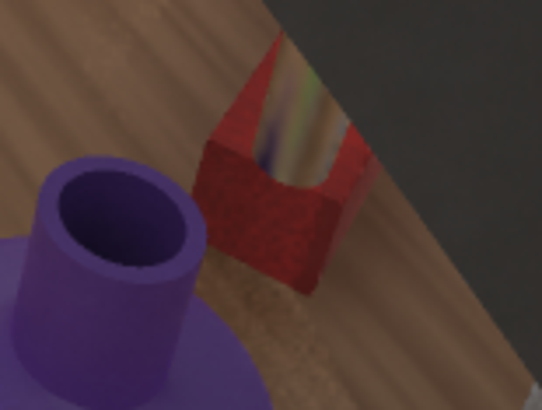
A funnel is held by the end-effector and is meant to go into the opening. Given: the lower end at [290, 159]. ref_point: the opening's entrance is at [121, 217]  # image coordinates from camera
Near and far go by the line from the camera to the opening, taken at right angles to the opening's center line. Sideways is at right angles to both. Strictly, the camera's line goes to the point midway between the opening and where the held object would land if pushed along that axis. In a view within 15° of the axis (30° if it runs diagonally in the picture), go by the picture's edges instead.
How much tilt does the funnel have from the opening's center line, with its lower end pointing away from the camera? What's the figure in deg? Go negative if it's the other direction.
0

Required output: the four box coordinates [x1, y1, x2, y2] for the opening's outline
[58, 170, 186, 267]

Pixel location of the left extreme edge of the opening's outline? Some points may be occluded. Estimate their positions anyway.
[59, 193]

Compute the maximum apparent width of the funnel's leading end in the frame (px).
81 px

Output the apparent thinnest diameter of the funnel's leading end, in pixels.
48 px

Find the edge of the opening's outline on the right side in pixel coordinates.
[185, 240]

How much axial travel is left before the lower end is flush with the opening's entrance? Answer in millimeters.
9.8 mm

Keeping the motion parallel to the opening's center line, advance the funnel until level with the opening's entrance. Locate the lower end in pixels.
[267, 229]

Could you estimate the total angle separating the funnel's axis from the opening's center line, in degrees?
1°
